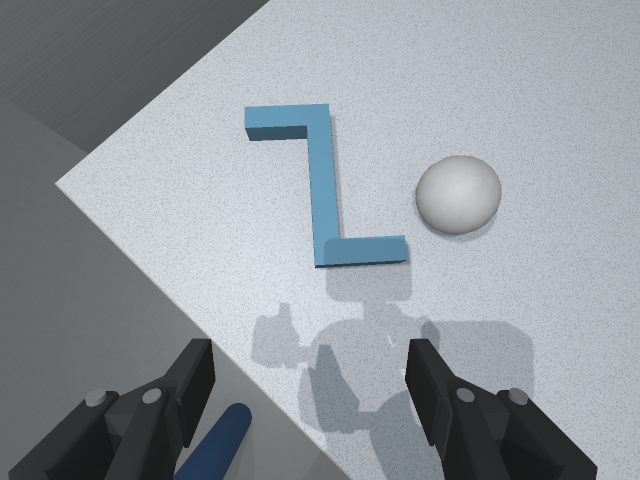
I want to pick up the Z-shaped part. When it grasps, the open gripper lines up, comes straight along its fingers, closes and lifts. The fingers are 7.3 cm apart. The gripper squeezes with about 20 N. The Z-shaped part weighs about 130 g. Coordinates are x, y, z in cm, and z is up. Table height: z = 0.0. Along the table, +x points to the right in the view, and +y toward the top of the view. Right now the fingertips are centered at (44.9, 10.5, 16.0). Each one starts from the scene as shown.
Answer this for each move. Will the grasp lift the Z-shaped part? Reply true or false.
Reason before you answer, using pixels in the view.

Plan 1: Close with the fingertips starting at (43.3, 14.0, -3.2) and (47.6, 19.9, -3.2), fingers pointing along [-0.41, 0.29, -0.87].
Open fingertips: (295, 288) and (337, 231)
Their height above the table: -3.2 cm
Way in: a finger hits the Z-shaped part at (384, 244).
Answer: false

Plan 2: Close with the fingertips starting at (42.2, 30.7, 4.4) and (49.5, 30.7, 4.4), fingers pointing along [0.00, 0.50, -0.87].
Open fingertips: (281, 92) and (364, 94)
Their height above the table: 4.4 cm
Way in: clear.
Between the pads: nothing. They close 1.7 cm short of it.
Answer: false

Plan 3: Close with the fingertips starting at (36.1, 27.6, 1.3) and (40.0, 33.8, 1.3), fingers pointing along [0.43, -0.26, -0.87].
Open fingertips: (220, 142) and (263, 85)
Their height above the table: 1.3 cm
Way in: clear.
The fingers overlap it by 0.7 cm from their tips.
They meet a corner or a slope.
That's too steep for friction to hold.
Answer: false

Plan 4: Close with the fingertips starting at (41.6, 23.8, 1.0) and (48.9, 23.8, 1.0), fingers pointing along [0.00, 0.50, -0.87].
Open fingertips: (277, 180) and (354, 181)
Their height above the table: 1.0 cm
Way in: clear.
The fingers overlap it by 2.1 cm from their tips.
Width at the pads: 2.2 cm
Once gripped, the pads press on it head-on.
Weight: about 130 g
Center of mass: (321, 184)
The pads can hold that.
Answer: true

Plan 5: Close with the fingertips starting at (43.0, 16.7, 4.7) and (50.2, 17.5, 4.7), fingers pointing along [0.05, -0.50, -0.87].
Open fingertips: (287, 248) and (379, 239)
Their height above the table: 4.7 cm
Way in: clear.
Between the pads: nothing. They close 2.1 cm short of it.
Answer: false

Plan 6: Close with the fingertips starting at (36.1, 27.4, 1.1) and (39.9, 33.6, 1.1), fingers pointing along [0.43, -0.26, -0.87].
Open fingertips: (220, 145) and (263, 88)
Their height above the table: 1.1 cm
Way in: clear.
The fingers overlap it by 0.8 cm from their tips.
They meet a corner or a slope.
That's too steep for friction to hold.
Answer: false

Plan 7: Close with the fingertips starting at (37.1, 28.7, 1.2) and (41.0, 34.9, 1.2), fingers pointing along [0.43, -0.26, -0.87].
Open fingertips: (231, 132) and (273, 76)
Their height above the table: 1.2 cm
Way in: clear.
The fingers overlap it by 0.9 cm from their tips.
They only catch its edge, so the first finger pushes it aside.
Answer: false
